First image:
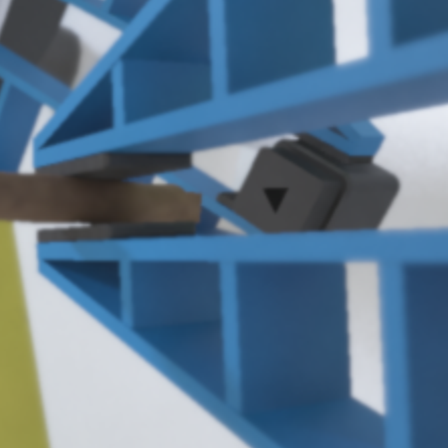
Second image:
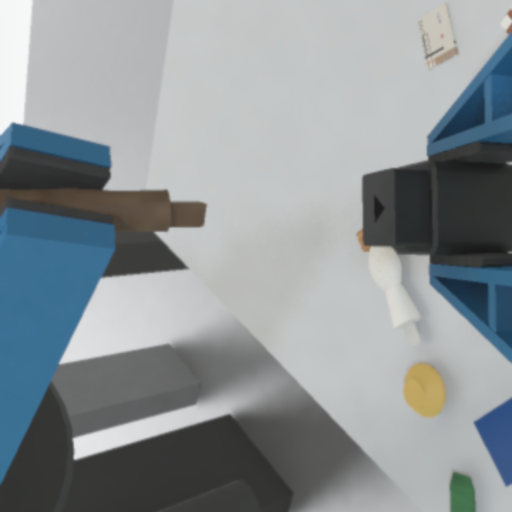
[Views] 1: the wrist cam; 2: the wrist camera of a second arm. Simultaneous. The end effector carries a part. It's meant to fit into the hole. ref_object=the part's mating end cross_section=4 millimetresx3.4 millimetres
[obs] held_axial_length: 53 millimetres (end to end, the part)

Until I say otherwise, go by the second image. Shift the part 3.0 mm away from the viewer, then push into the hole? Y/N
No. That move goes the wrong way. Tilt the part's tail end 3.8° away from the viewer, pivoting on its tip. Roll it 23.4° clockwise, as seen from its tail end. Shift the part 3.0 mm toward the viewer. Then guide it straight in.
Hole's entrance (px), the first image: (275, 196)
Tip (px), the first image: (194, 207)
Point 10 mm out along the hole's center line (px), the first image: (238, 197)
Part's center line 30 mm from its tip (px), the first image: (14, 197)
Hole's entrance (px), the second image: (377, 208)
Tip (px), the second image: (203, 210)
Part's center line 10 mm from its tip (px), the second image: (121, 211)
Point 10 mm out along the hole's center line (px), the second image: (314, 208)
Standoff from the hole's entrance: 24.6 mm
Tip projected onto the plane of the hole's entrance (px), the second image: (370, 211)
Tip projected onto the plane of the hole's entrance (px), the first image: (291, 205)
